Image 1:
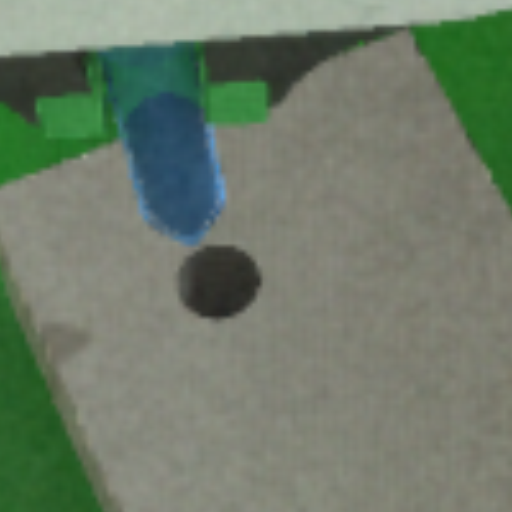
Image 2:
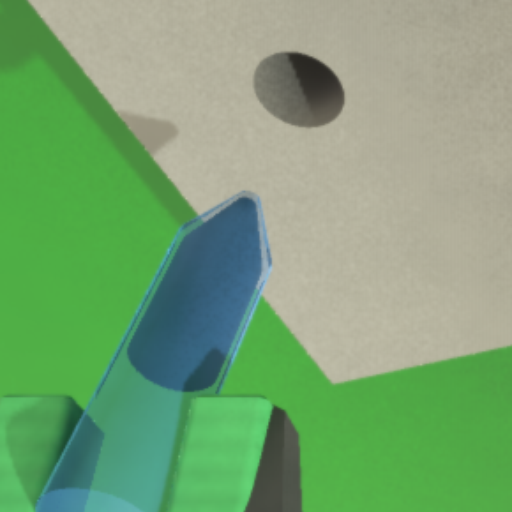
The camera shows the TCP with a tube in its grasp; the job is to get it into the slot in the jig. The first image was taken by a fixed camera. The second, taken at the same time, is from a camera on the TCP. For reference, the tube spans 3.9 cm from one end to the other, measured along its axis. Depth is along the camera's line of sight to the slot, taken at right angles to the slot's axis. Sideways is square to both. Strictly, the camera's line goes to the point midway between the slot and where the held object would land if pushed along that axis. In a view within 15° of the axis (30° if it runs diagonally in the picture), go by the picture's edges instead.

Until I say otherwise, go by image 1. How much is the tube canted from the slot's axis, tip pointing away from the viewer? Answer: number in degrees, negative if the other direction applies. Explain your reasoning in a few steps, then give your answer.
Tip at [190, 237]
30 mm back along its center line: [154, 81]
If it were straight, that would be at [163, 82]
The difference has a component of 3.2 px away from the viewer
At about 8.67 px/mm, that's 3.2 / 8.67 = 0.4 mm
Its back end leans asin(0.4 / 30) = 1° that way, so its tip points toward the viewer
Answer: -1

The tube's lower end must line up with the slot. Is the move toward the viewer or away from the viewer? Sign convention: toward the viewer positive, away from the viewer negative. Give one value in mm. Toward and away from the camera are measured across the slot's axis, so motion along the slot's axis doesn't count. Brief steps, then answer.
Image 1: tip at [190, 237], slot at [218, 281]
Image 2: tip at [249, 199], slot at [299, 90]
Let g be the gap along the axis, d the offset away from image 1's camera, and s the offset to the right in image 1
s ≈ -2.2 mm
In image 1 it looks 5.2 mm out along the axis: 0.49 g + 0.87 d + 0.01 s = 5.2
In image 2 it looks 11.9 mm out along the axis: 0.62 g - 0.66 d - 0.43 s = 11.9
Solving: g = 15.0 mm, d = -2.5 mm
Answer: -2.5

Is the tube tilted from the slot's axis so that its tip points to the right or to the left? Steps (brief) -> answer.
Tip at [190, 237]
30 mm back along its center line: [154, 81]
If it were straight, that would be at [163, 82]
The difference has a component of 9.1 px to the left
At about 10.39 px/mm, that's 9.1 / 10.39 = 0.9 mm
Its back end leans asin(0.9 / 30) = 2° that way, so its tip points to the right
Answer: right

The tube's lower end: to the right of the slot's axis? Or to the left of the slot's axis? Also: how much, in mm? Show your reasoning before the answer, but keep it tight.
Tip at [190, 237], slot at [218, 281]
Gap along the axis ≈ 15.1 mm
Pushed straight in, it lands at [202, 303]
Its miss has a component of 19.4 px to the left
Scale that way ≈ 8.76 px/mm
Offset = 19.4 / 8.76 = 2.2 mm
Answer: left, 2.2 mm
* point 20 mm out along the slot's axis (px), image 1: [204, 191]
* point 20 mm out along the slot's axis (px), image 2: [250, 211]
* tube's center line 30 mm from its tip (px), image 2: [140, 432]
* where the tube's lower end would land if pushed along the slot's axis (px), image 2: [285, 110]
